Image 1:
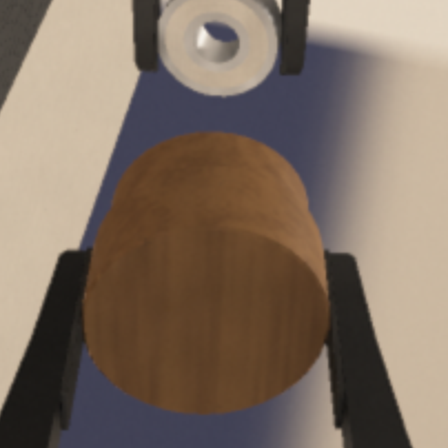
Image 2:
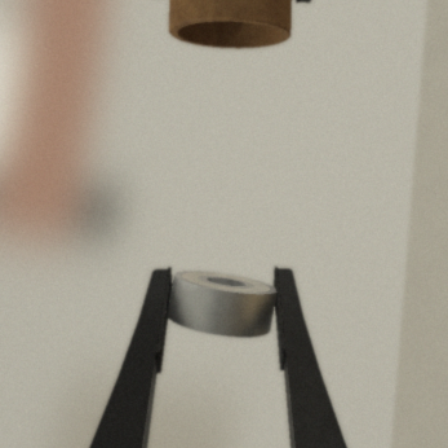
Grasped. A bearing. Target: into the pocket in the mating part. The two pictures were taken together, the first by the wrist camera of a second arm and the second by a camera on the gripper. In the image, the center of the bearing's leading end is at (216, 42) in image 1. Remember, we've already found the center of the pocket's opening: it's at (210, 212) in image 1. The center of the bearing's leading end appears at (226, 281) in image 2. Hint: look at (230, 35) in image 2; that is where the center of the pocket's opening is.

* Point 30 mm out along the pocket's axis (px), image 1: (214, 105)
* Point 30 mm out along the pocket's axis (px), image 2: (228, 161)
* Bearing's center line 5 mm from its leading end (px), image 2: (222, 303)
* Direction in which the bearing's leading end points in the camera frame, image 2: [0.17, -0.98, 0.10]
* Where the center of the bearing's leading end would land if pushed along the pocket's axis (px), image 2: (230, 38)
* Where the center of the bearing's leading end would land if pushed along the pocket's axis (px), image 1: (209, 227)
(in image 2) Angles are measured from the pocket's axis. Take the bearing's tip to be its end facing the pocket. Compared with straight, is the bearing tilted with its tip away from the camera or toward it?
It's tilted with its tip toward the camera.
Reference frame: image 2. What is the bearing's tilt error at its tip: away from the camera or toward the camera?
The tip is off by 2° toward the camera.
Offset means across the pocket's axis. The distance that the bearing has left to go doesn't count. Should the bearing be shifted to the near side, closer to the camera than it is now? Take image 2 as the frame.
Yes
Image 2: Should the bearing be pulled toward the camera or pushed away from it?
pulled
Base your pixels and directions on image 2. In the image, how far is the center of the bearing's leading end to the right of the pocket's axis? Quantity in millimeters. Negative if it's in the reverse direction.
+0.1
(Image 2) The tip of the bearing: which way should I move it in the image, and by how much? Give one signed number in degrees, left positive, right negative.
9°
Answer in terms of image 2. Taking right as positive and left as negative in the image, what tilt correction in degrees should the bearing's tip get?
-9°
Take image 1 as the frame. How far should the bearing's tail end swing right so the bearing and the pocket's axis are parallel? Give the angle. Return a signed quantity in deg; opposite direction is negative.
-9
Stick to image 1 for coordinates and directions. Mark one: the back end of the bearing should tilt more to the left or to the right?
left
